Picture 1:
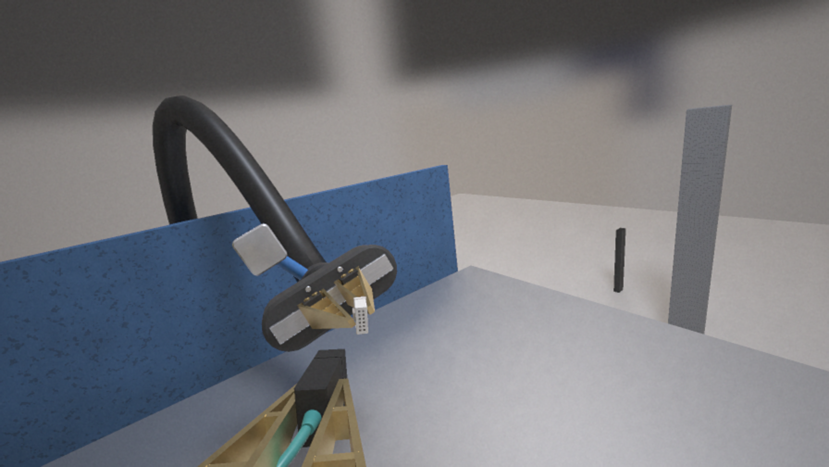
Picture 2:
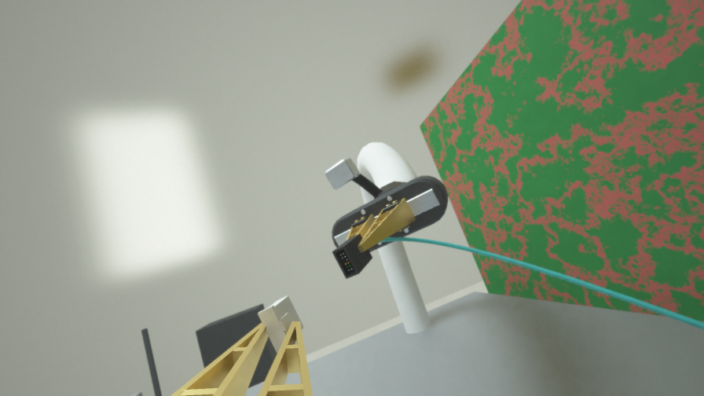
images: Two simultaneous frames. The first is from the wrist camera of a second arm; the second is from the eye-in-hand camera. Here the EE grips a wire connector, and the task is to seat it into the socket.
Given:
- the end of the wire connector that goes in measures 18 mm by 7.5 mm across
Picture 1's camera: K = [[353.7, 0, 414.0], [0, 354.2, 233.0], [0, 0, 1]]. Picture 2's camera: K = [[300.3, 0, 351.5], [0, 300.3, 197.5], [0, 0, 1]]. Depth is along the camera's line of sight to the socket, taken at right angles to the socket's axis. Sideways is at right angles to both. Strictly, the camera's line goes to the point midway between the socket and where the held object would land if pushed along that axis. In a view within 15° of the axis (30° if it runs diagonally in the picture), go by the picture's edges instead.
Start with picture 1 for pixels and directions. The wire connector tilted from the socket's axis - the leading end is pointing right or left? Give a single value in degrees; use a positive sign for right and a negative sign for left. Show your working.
Leading end at [361, 320]
10 mm back along its center line: [360, 314]
If it were straight, that would be at [364, 315]
The difference has a component of 3.0 px left
At about 1.51 px/mm, that's 3.0 / 1.51 = 2.0 mm
Its rear end leans asin(2.0 / 10) = 12° that way, so its leading end points right
Answer: +12

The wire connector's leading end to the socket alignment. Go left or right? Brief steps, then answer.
Leading end at [361, 320], socket at [333, 373]
Gap along the axis ≈ 68.6 mm
Pushed straight in, it lands at [337, 373]
Its miss has a component of 3.5 px right
Scale that way ≈ 2.27 px/mm
Offset = 3.5 / 2.27 = 1.5 mm
Answer: left

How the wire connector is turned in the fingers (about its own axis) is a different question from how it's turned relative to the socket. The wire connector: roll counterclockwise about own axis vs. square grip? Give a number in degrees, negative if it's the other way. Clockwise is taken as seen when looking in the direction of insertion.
+26

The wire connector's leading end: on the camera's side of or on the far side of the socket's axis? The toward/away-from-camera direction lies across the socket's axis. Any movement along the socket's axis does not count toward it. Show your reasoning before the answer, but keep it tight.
Picture 1: leading end at [361, 320], socket at [333, 373]
Picture 2: leading end at [290, 314], socket at [345, 262]
Let g be the gap along the axis, d the offset away from picture 1's camera, and s the offset to the right in picture 1
s ≈ 1.5 mm
In picture 1 it looks 34.4 mm out along the axis: 0.49 g - 0.87 d + 0.01 s = 34.4
In picture 2 it looks -0.4 mm across the axis (down is positive): 0.98 d + 0.19 s = -0.4
Solving: g = 68.9 mm, d = -0.7 mm
Answer: camera's side
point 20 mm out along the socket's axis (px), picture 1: [343, 353]
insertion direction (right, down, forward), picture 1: [-0.01, 0.09, -1.00]
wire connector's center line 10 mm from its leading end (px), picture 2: [281, 322]
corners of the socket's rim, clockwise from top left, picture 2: [334, 253], [343, 249], [356, 272], [346, 276]
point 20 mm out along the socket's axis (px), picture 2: [333, 274]
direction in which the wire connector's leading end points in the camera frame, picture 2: [0.23, -0.03, 0.97]
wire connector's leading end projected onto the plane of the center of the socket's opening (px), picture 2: [343, 263]
